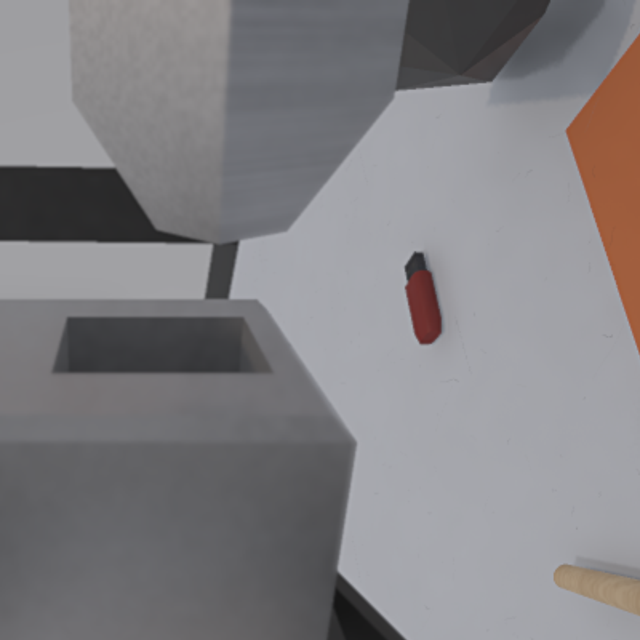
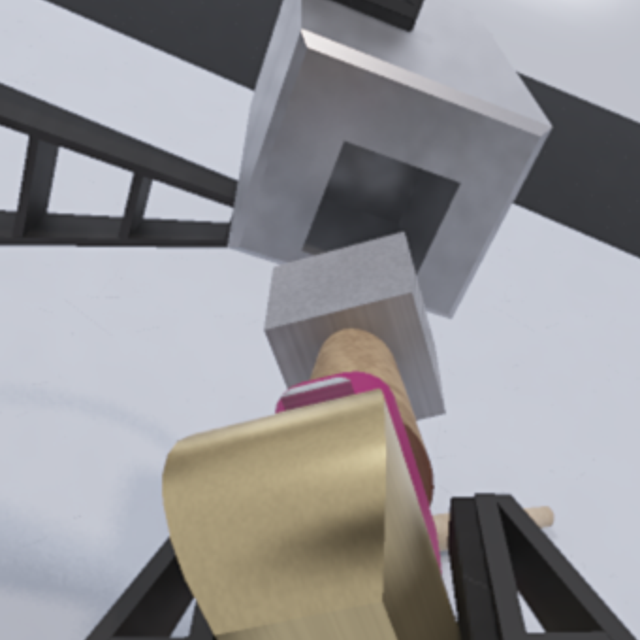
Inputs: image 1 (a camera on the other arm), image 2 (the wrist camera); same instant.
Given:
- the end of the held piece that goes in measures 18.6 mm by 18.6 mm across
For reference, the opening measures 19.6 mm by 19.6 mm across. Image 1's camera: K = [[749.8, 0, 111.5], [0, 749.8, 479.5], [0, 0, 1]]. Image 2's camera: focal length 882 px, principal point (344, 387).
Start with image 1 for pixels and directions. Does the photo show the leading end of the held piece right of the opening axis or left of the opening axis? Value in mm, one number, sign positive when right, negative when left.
+5.5

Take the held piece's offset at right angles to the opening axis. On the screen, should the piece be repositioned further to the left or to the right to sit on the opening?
It should be repositioned further to the left.

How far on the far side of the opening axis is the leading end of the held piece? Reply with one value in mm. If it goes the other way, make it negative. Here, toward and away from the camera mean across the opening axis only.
-2.1

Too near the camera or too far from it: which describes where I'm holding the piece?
Too near the camera.

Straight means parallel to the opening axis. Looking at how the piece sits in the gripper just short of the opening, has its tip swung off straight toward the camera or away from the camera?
Its tip has swung 2° away from the camera.

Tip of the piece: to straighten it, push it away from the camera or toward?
Toward

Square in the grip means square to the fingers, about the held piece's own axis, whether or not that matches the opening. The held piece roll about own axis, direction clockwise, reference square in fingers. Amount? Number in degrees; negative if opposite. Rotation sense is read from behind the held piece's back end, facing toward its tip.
-15
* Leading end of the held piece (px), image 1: (221, 230)
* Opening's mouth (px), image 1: (158, 341)
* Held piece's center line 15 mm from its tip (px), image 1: (231, 36)
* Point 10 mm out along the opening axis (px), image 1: (160, 237)
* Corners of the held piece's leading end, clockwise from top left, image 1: (156, 229), (222, 218), (286, 231), (219, 244)
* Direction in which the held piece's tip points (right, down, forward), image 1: [0.01, 0.87, 0.49]
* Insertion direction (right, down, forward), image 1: [0.01, 0.89, 0.45]
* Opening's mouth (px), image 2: (379, 217)
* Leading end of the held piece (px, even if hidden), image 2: (355, 273)
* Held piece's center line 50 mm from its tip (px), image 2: (360, 492)
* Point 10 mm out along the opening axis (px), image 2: (383, 246)
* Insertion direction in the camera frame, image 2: [-0.04, -0.58, 0.81]
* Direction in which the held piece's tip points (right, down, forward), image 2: [0.00, -0.56, 0.83]
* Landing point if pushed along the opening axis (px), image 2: (352, 241)
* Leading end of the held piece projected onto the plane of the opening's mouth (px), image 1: (214, 349)

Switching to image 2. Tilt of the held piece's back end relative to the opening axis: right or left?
Left

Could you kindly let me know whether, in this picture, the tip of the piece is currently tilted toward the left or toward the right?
The tip is tilted toward the right.

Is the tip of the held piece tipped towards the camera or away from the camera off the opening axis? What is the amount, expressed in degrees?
Away, 1°

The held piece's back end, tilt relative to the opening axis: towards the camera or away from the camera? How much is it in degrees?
Towards, 1°

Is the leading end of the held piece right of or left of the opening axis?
Left

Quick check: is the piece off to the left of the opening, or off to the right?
It's off to the left.
